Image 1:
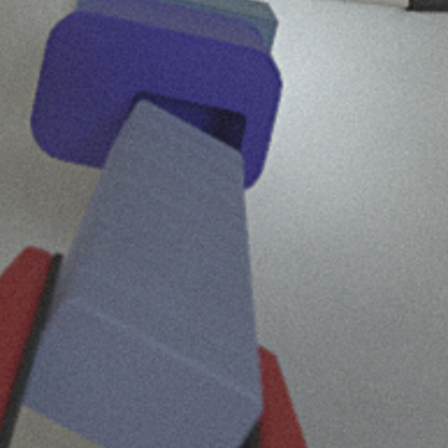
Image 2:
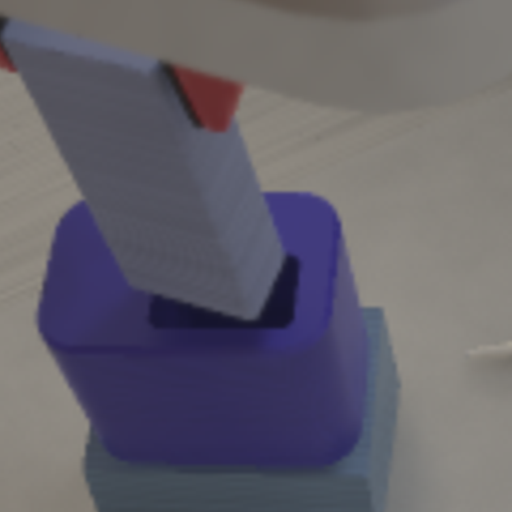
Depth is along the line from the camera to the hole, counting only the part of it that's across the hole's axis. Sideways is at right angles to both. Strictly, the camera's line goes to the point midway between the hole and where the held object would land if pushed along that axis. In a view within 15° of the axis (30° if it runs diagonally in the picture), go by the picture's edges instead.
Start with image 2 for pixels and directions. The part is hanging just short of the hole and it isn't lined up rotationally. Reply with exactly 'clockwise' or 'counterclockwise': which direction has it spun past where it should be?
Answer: clockwise
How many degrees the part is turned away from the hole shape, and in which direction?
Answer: 17° clockwise
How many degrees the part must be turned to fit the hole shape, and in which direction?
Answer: 17° counterclockwise
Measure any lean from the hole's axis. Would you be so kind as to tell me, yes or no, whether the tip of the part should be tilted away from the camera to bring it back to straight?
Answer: No
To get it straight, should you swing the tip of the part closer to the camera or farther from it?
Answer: closer
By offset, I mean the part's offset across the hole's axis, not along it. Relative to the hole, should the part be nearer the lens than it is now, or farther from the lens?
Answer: Farther
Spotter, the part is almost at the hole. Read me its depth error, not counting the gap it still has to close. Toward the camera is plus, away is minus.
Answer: +1.0 mm
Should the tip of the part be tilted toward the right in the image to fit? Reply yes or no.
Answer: no
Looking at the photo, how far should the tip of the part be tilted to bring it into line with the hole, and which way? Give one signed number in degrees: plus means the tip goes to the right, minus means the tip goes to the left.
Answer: -2°
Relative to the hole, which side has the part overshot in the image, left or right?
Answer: Left
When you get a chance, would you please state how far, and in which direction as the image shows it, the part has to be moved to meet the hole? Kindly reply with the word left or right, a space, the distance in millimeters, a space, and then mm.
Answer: right 1.8 mm
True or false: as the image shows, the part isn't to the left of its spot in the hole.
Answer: False
